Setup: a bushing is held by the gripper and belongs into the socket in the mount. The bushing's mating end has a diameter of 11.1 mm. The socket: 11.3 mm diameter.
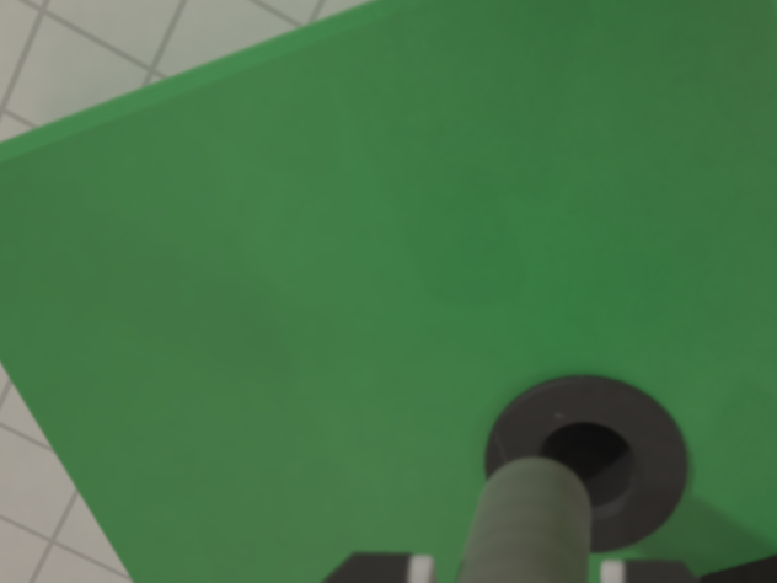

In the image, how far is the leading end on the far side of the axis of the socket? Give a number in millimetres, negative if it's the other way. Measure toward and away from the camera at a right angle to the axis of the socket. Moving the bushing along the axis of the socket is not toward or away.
-4

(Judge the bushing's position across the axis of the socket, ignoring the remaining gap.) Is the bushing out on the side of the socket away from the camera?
No

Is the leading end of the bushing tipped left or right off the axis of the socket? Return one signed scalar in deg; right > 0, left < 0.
0

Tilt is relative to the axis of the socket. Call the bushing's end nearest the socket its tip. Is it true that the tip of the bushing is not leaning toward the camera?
Yes

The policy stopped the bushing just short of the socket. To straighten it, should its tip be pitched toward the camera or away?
Its tip should be pitched toward the camera.

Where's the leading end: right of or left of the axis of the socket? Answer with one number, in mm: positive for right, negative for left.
-5

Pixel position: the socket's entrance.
(585, 470)

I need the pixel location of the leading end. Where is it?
(534, 513)

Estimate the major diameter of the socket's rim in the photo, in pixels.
100 px

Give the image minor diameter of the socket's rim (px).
86 px

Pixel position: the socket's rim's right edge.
(635, 476)

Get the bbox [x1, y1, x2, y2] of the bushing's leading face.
[477, 457, 590, 568]

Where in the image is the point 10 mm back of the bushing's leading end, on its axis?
(524, 573)

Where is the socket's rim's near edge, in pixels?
(591, 427)

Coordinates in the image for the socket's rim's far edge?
(579, 512)

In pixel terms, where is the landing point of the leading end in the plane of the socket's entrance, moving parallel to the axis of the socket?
(546, 437)

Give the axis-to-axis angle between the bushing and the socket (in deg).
13°
